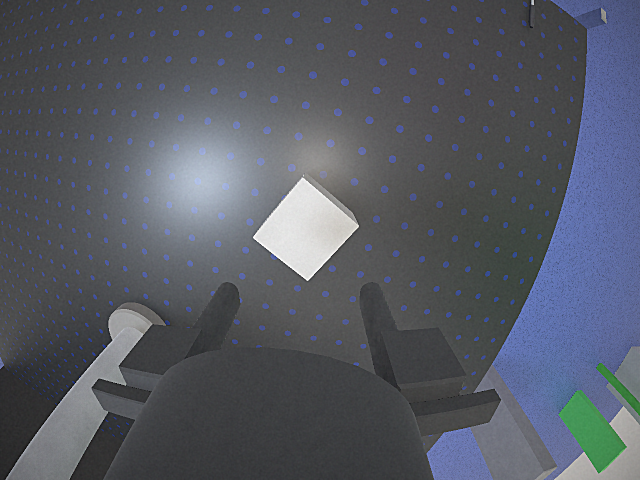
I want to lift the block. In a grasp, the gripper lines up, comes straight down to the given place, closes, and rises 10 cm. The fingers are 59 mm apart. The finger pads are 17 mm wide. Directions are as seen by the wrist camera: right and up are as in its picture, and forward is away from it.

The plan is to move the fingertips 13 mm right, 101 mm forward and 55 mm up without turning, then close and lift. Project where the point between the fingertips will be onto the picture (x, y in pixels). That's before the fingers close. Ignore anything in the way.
[323, 207]

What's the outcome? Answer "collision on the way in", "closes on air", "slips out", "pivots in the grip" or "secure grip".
collision on the way in

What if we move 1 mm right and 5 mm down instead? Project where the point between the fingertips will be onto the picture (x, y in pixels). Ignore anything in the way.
[300, 307]

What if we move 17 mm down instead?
[299, 331]
